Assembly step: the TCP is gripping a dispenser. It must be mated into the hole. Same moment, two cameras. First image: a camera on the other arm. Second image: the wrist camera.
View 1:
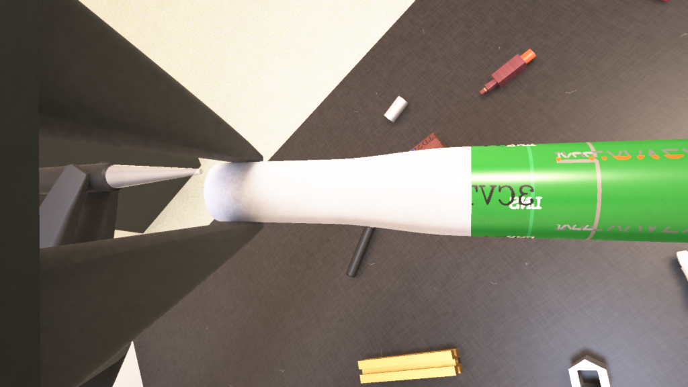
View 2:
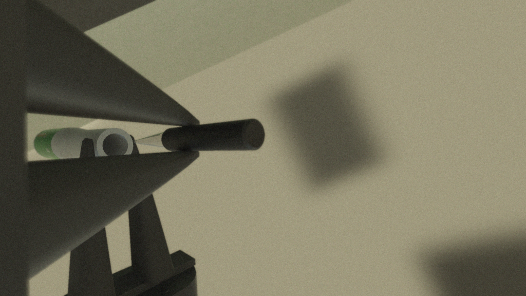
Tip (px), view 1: [200, 171]
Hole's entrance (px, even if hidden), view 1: [222, 192]
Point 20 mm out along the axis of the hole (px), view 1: [175, 192]
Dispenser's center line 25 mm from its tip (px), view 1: [147, 174]
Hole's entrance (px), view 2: [115, 145]
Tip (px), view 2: [135, 141]
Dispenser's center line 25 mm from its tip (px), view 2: [155, 140]
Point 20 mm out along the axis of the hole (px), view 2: [130, 146]
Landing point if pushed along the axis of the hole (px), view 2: [128, 141]
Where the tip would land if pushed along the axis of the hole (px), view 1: [224, 170]
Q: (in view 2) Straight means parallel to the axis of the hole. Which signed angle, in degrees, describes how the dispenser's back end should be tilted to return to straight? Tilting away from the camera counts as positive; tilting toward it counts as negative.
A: +2°
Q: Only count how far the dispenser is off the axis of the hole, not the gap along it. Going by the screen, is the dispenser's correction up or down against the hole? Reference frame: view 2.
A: The correction is down on the screen.
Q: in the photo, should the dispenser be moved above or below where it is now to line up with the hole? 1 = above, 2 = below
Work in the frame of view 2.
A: 2
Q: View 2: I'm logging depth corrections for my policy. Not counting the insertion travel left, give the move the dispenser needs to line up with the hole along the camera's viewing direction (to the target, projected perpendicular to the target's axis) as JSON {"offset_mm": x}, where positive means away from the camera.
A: {"offset_mm": -7.2}
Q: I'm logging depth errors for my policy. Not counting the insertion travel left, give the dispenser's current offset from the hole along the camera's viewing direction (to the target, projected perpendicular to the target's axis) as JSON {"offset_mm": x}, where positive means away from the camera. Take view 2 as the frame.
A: {"offset_mm": 7.2}
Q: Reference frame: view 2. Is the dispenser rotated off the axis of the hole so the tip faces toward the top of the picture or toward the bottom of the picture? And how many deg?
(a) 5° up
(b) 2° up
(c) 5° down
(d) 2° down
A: d
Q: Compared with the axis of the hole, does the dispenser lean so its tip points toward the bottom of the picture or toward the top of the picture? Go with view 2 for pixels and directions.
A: Down
